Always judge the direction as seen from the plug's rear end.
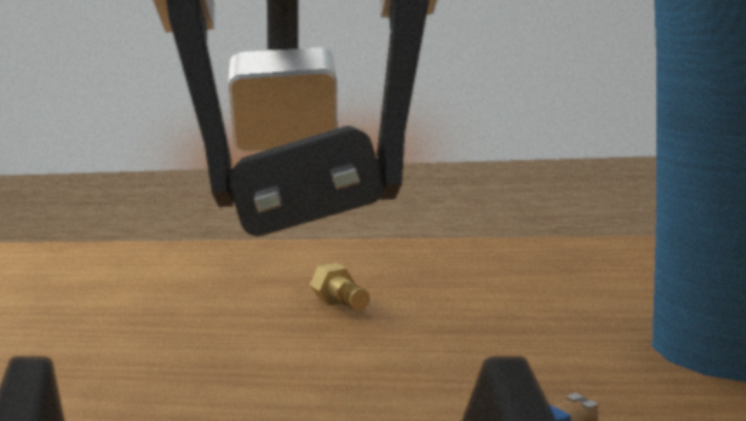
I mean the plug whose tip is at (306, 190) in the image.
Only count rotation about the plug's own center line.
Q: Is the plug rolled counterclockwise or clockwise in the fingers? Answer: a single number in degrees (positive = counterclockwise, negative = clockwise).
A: -14.1
